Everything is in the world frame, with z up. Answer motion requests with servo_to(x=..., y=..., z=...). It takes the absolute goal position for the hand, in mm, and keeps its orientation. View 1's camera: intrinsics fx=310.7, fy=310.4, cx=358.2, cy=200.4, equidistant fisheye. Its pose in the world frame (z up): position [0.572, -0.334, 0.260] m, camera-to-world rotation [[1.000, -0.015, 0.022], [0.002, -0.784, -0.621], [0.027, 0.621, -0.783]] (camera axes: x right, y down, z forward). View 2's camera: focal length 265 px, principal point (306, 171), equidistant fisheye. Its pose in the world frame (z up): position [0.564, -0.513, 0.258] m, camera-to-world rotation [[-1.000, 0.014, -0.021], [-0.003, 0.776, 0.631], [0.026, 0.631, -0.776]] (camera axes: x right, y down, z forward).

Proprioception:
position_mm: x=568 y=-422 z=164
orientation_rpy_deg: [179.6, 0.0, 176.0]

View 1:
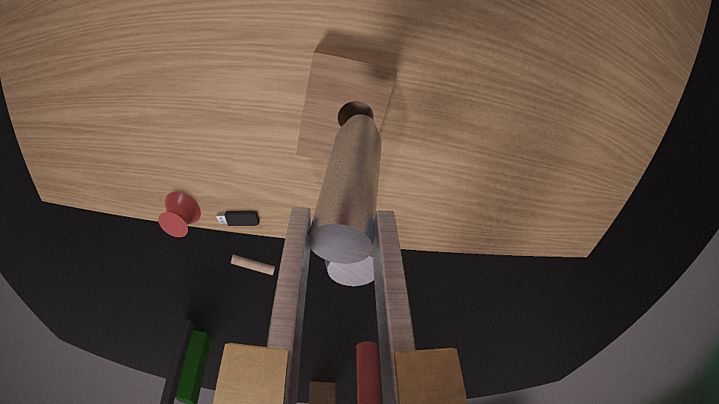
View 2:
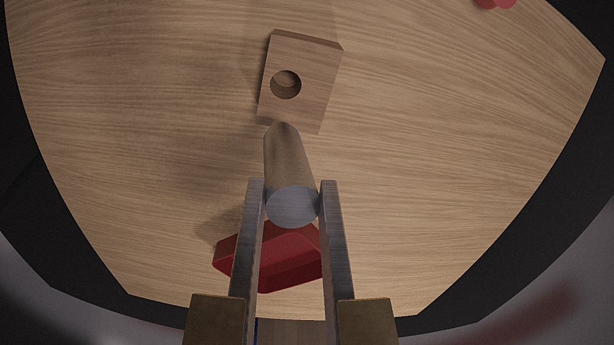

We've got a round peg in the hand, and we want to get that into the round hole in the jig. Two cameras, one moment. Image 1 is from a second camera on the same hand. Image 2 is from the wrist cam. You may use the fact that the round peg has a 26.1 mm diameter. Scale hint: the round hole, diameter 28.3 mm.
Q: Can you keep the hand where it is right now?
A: servo_to(x=568, y=-422, z=164)

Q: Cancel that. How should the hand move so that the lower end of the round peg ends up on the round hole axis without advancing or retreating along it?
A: servo_to(x=566, y=-439, z=164)
